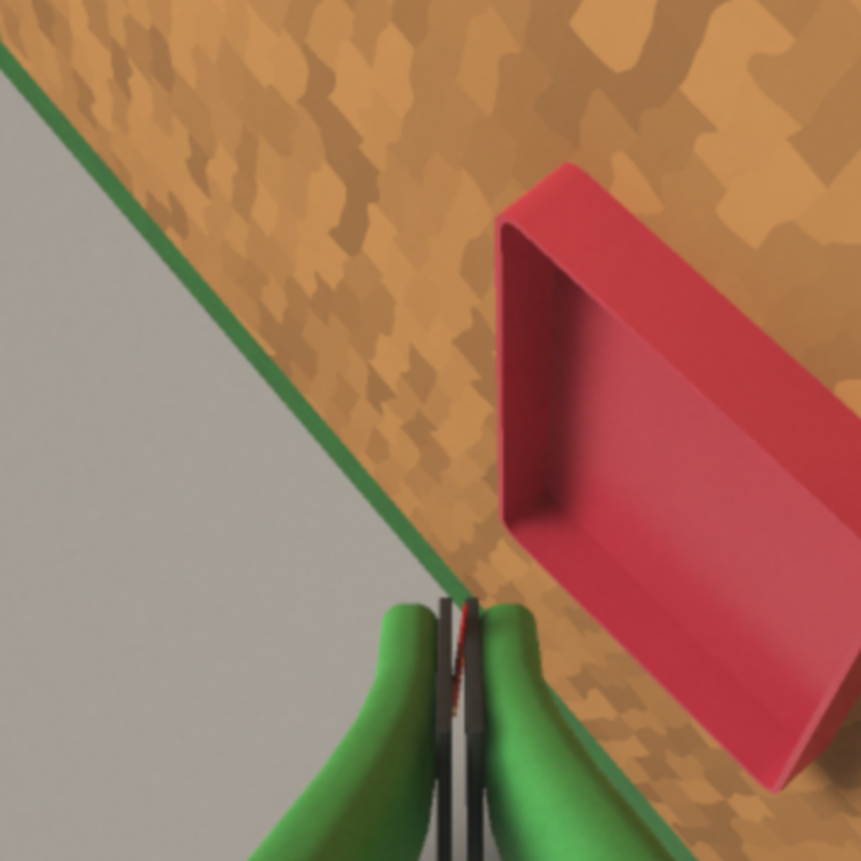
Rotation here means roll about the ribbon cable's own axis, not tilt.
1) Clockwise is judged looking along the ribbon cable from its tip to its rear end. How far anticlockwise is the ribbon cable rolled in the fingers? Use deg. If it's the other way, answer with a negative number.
8
